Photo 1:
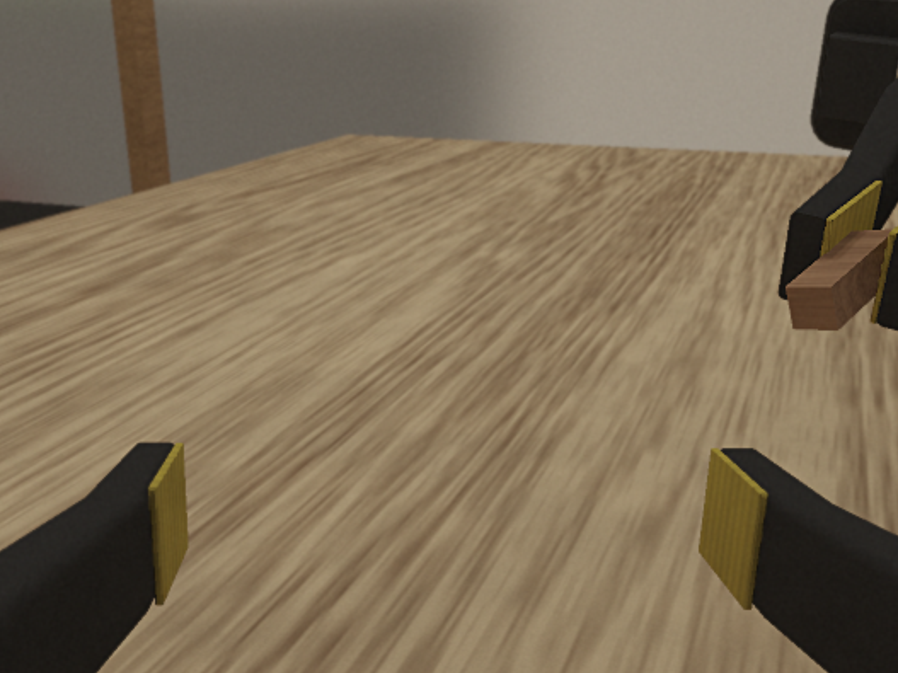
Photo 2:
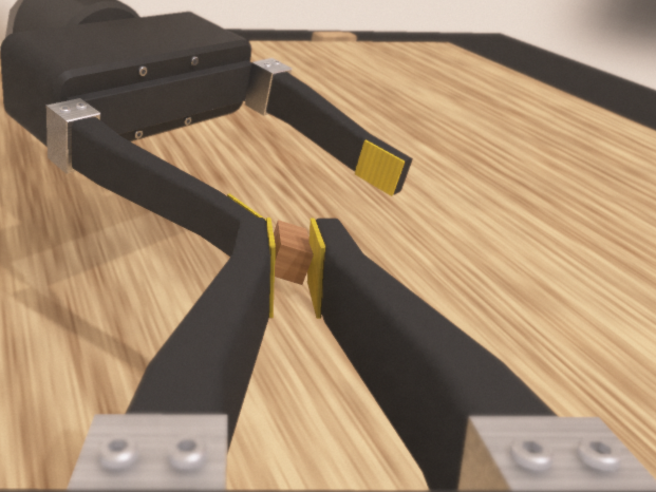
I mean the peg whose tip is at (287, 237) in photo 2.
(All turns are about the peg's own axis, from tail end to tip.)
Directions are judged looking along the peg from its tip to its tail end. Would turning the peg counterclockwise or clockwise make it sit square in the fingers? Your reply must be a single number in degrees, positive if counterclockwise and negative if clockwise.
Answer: -17

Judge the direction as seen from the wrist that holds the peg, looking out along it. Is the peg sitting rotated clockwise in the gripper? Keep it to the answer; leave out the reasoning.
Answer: Yes

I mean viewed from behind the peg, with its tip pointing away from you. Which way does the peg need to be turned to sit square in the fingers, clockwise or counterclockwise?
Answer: Counterclockwise

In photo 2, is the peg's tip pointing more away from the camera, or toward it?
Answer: Away

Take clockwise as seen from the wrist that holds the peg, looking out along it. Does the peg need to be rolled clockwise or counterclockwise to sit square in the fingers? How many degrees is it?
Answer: 17 degrees counterclockwise
